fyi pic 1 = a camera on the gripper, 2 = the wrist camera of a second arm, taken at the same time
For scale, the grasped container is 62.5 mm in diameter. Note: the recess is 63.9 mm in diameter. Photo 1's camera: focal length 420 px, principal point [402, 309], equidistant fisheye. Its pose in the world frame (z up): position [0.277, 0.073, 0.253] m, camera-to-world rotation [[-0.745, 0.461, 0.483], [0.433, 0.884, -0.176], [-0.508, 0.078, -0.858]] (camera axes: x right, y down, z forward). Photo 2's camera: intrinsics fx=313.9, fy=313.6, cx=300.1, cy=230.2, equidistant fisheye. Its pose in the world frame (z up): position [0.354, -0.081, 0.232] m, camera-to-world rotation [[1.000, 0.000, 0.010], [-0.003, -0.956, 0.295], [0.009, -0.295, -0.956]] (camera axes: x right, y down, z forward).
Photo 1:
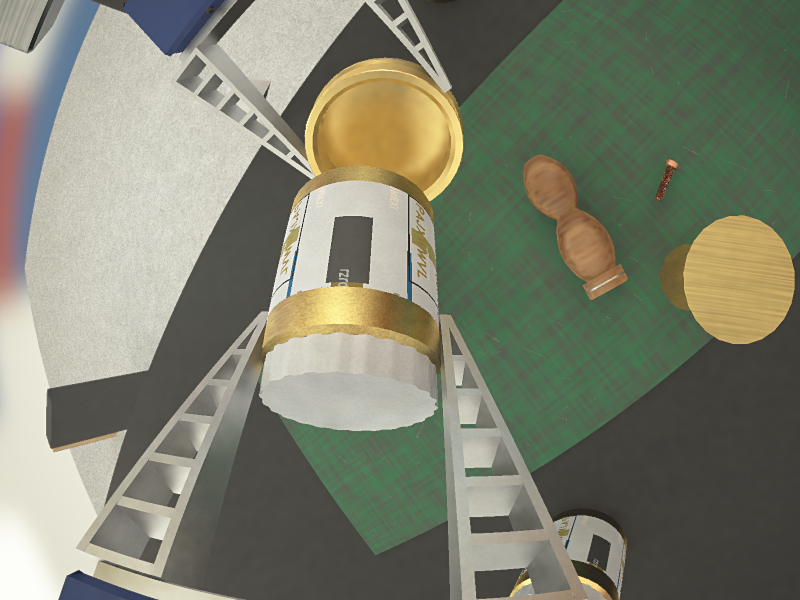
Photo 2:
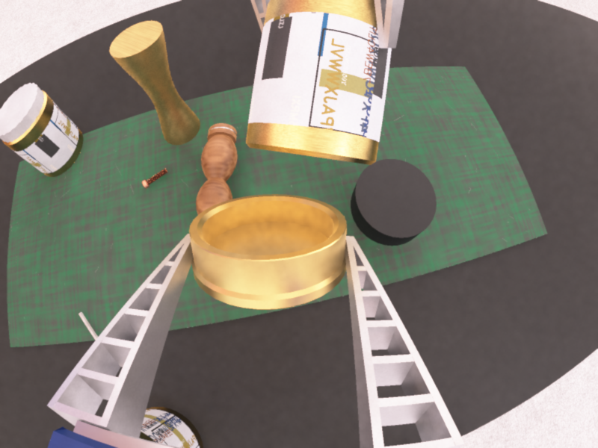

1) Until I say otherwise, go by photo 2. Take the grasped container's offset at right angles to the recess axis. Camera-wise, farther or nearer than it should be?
Farther
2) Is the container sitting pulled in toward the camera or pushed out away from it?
Pushed out away from the camera, 10.5 mm.
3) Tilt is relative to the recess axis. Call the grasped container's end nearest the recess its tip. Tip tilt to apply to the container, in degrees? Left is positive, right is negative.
-8°
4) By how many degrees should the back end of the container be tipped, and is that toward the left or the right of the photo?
8°, toward the left.
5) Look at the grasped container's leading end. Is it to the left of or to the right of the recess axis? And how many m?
right, 0.0209 m
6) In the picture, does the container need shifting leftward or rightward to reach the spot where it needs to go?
It needs shifting leftward.
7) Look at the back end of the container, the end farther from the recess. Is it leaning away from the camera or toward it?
Away
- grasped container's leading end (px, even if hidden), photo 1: [362, 217]
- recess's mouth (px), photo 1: [383, 146]
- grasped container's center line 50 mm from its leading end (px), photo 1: [354, 314]
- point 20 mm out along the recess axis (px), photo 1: [380, 164]
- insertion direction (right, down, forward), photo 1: [0.03, -0.70, 0.71]
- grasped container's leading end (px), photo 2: [310, 155]
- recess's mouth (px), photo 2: [267, 219]
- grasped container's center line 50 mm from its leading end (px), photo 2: [324, 56]
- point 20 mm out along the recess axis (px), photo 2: [265, 179]
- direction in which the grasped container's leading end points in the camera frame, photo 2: [-0.14, 0.96, 0.25]
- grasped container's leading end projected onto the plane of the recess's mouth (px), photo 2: [309, 210]
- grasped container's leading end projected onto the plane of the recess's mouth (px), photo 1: [368, 187]
